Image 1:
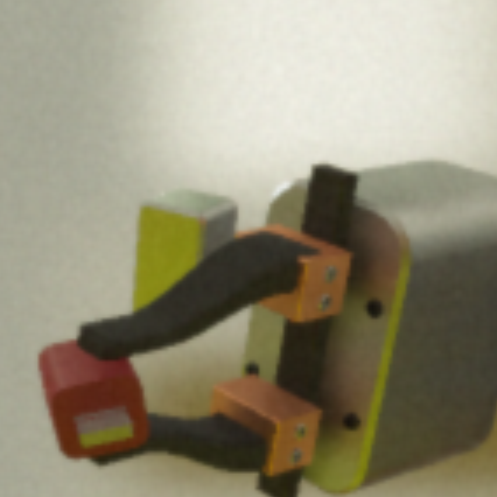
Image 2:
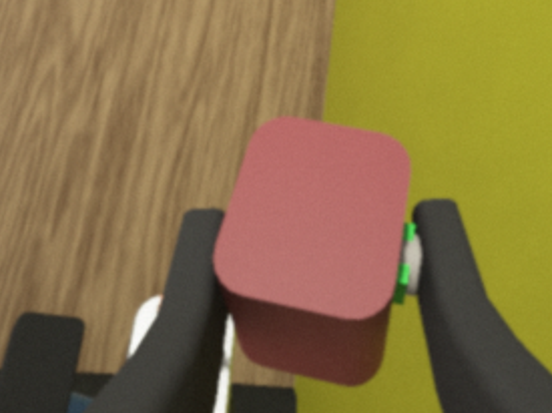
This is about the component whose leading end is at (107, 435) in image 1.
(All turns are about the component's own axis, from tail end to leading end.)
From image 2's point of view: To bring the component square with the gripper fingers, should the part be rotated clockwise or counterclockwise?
Counterclockwise

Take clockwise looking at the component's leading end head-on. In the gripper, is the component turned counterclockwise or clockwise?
Counterclockwise

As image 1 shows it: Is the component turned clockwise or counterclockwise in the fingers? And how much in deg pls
Counterclockwise, 14 degrees
